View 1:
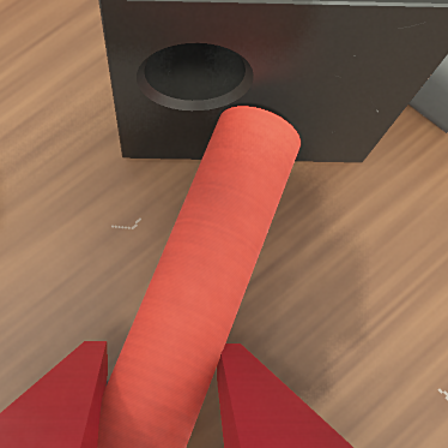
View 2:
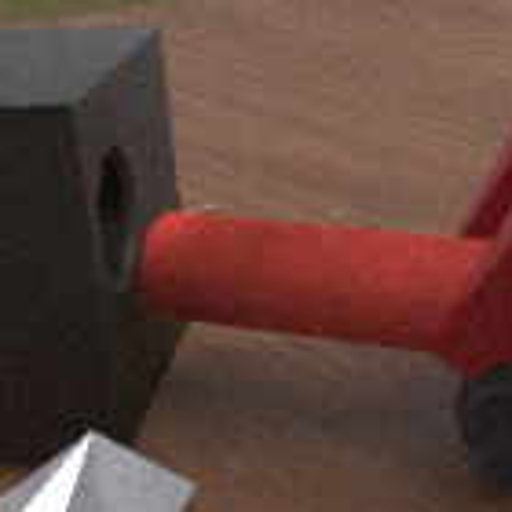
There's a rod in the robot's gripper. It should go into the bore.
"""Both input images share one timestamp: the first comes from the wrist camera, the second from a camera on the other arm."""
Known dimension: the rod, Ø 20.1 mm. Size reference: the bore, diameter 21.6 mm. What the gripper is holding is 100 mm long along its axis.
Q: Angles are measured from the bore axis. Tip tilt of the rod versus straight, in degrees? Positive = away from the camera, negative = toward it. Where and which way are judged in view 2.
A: +20.2°

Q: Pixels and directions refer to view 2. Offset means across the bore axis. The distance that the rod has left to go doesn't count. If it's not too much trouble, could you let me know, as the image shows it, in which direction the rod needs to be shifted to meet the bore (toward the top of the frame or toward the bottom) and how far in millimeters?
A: Toward the top of the frame, 8.4 mm

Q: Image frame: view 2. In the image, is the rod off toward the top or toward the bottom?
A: Bottom

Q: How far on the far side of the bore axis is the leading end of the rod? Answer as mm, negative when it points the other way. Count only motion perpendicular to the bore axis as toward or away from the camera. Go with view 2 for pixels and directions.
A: +19.8
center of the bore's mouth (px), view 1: x=194, y=80
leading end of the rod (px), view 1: x=259, y=133
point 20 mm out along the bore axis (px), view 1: x=194, y=167
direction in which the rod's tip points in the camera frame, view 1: [0.37, -0.90, 0.22]
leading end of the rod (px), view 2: x=171, y=265
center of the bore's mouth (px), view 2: x=118, y=218
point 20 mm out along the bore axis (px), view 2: x=232, y=216
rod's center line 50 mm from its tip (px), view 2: x=414, y=292
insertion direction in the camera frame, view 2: [-1.00, 0.00, 0.08]
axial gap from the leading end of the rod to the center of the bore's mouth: 4.5 mm
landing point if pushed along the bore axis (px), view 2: x=148, y=265
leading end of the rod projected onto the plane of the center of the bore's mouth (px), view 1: x=258, y=116

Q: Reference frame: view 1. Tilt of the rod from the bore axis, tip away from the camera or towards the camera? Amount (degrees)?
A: away, 3.5 deg

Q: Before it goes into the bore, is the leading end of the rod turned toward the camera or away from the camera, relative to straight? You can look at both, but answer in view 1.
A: away

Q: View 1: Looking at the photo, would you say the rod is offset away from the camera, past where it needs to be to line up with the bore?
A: Yes

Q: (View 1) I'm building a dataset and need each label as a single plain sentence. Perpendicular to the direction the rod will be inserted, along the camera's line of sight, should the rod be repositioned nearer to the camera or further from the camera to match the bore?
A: It should be repositioned nearer to the camera.
